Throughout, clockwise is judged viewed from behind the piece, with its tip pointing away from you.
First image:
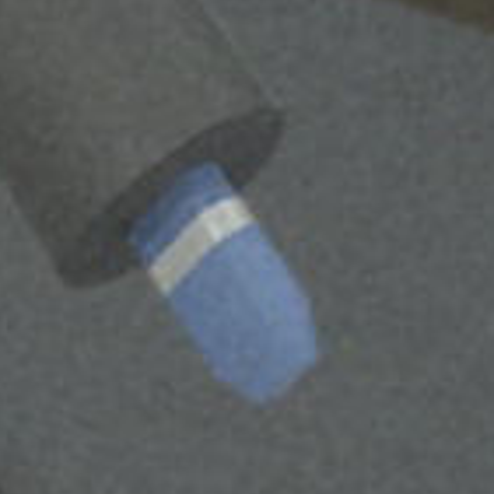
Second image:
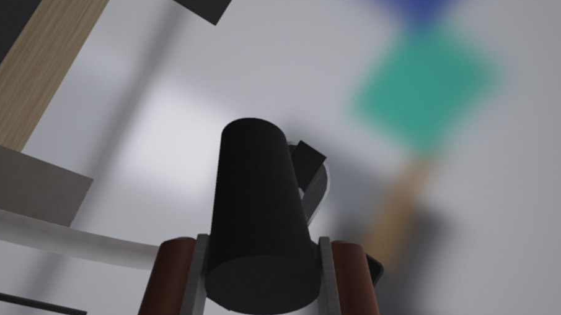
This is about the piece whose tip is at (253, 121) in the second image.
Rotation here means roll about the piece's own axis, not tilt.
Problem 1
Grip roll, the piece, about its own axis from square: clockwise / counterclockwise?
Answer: clockwise
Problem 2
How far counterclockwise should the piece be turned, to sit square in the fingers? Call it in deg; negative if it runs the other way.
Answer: 14
